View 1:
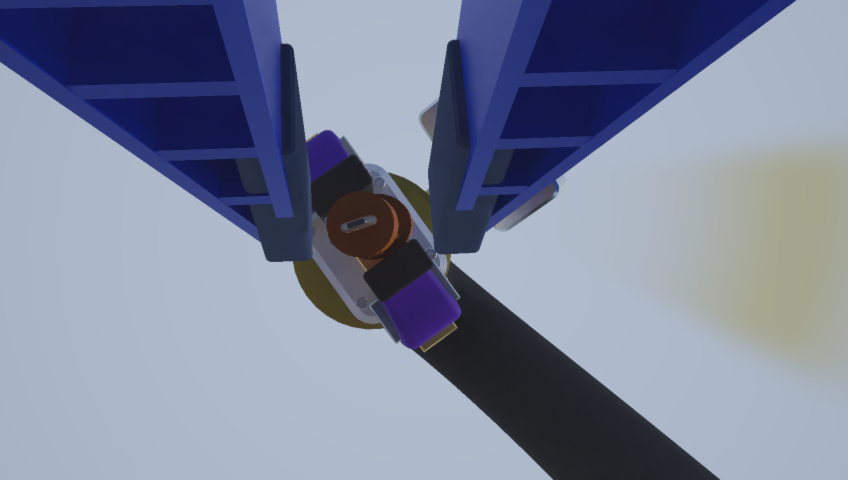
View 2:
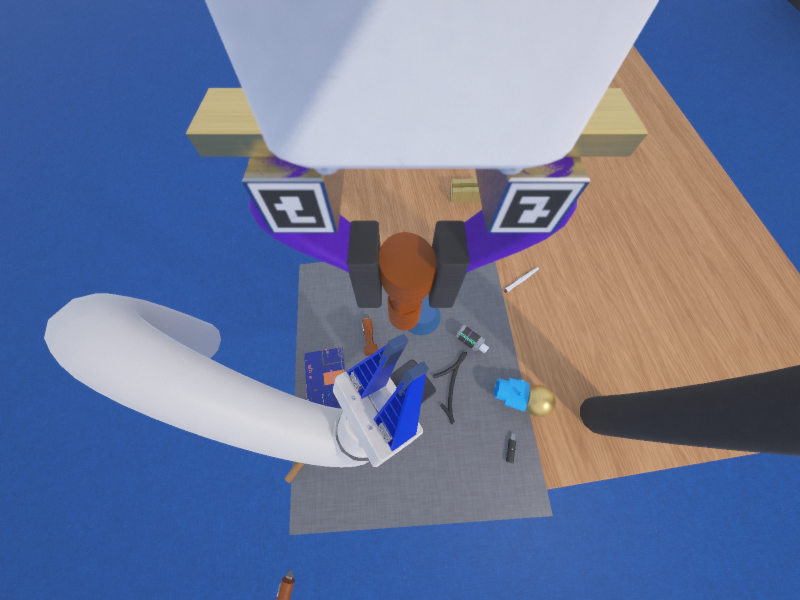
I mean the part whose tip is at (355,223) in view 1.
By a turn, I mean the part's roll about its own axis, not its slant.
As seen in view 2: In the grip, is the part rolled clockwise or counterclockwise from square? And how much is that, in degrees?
counterclockwise, 17.7°

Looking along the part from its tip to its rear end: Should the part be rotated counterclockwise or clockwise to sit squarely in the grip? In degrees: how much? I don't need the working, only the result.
counterclockwise, 17.7°

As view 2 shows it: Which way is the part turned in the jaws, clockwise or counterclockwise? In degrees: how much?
counterclockwise, 17.7°

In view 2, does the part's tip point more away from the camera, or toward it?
away

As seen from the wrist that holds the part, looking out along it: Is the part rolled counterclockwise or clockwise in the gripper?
counterclockwise
